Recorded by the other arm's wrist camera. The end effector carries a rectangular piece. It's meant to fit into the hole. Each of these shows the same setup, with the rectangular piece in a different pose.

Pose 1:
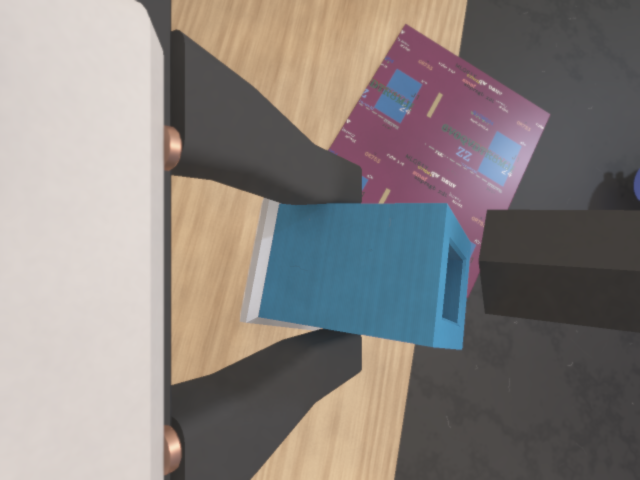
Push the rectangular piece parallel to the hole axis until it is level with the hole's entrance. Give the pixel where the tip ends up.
[458, 261]

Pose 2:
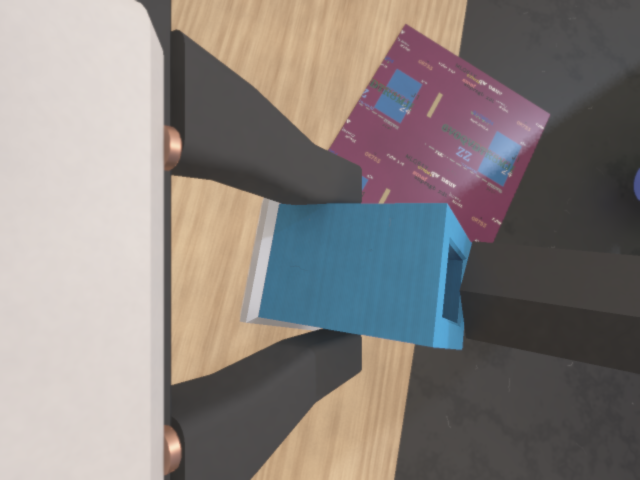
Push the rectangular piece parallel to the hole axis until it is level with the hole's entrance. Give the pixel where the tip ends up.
[460, 290]

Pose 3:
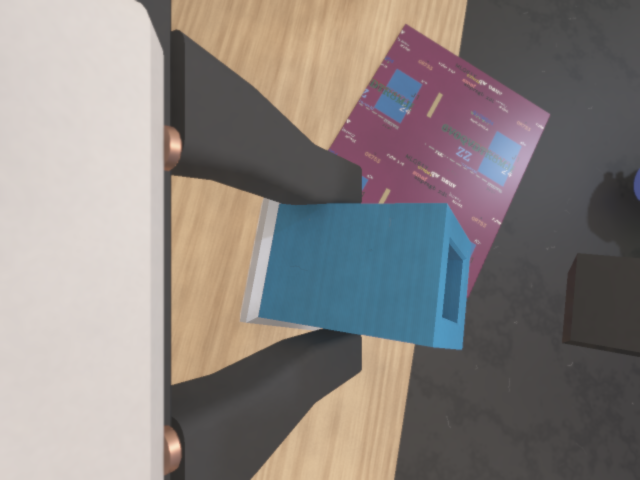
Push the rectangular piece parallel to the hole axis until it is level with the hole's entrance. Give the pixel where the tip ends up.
[448, 290]

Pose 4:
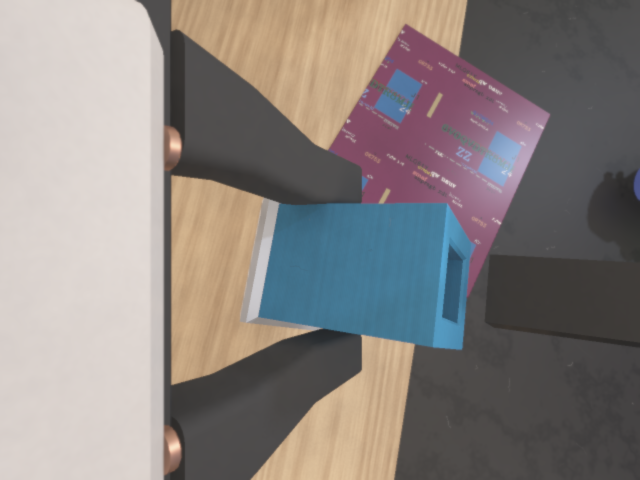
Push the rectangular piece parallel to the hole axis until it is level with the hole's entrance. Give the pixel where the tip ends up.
[460, 290]
